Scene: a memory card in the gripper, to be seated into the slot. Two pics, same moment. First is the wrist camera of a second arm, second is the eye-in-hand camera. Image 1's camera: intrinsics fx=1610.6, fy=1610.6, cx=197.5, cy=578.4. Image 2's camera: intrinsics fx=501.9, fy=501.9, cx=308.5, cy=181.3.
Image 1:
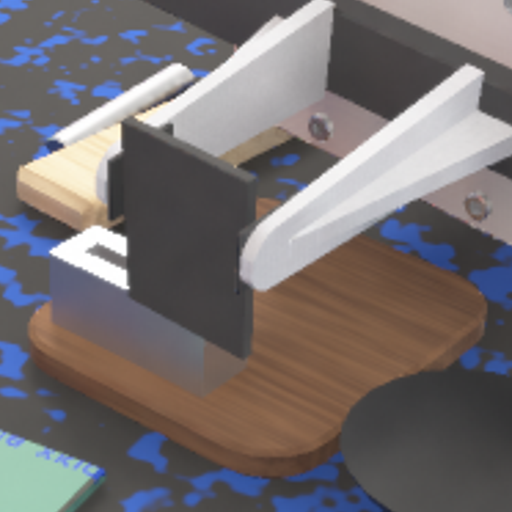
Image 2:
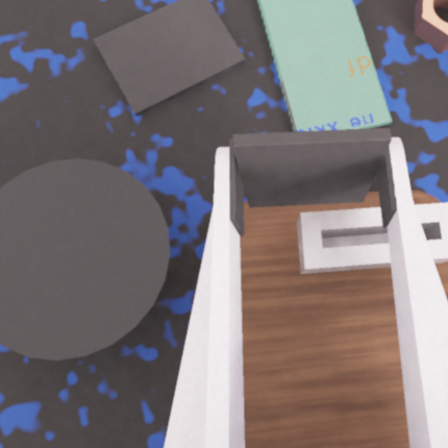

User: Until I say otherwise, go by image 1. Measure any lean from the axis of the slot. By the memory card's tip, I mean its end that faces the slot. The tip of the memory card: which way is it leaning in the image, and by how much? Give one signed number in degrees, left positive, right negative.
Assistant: -2°
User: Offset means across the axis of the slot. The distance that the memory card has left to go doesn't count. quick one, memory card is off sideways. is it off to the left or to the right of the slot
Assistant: to the right
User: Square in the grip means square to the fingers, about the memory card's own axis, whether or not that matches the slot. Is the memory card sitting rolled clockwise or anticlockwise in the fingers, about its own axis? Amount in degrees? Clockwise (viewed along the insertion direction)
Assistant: 0 degrees
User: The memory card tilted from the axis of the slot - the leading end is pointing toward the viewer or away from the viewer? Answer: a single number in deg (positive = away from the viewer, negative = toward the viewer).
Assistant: 5
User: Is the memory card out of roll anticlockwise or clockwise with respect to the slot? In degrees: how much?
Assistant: 2 degrees clockwise
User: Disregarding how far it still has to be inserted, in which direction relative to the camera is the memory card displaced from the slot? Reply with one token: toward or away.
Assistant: toward
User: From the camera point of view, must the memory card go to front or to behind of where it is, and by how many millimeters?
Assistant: To behind, 16.2 mm
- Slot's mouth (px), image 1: [148, 273]
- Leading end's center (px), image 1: [188, 325]
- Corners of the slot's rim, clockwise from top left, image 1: [82, 250], [97, 242], [216, 297], [201, 307]
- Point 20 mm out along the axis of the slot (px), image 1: [149, 162]
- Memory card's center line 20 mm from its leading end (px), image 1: [188, 218]
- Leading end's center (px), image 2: [306, 200]
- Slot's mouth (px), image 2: [382, 234]
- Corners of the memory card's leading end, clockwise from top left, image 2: [249, 198], [362, 193], [363, 202], [249, 208]
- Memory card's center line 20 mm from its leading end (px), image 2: [309, 165]
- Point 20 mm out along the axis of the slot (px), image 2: [407, 217]
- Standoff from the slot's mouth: 0.0006 m
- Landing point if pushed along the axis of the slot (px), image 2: [306, 201]
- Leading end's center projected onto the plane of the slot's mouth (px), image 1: [188, 329]
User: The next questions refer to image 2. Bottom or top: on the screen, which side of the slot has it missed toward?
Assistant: top
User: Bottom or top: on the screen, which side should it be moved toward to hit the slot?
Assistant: bottom
